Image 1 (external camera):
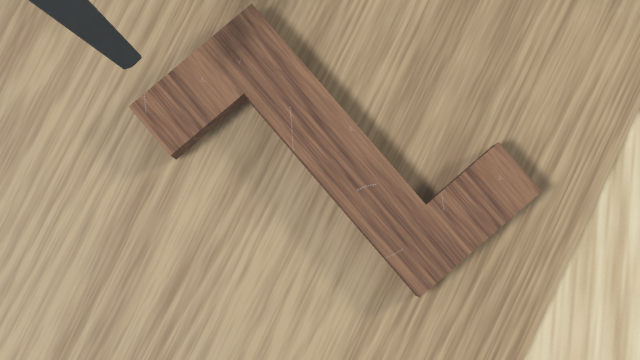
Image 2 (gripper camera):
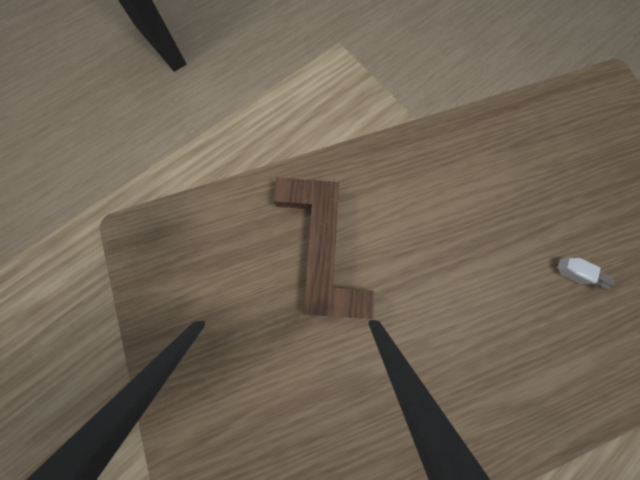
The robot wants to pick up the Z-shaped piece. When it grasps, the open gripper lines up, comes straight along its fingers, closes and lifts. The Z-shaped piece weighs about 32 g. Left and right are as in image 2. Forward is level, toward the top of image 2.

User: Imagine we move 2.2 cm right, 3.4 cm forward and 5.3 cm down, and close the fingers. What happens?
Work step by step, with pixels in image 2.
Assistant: Open fingertips: (263, 271) and (379, 272)
Their height above the table: 0.8 cm
Way in: clear.
The fingers overlap it by 0.7 cm from their tips.
Width at the pads: 2.1 cm
Once gripped, the pads press on it head-on.
Weight: about 32 g
Center of mass: (321, 246)
The pads can hold that.
Answer: It's held firmly, and lifts cleanly.

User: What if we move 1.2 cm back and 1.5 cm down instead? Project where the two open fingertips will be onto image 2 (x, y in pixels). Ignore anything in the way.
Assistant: (212, 340) and (364, 339)

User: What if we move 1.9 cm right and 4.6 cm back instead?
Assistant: (232, 413) and (405, 409)
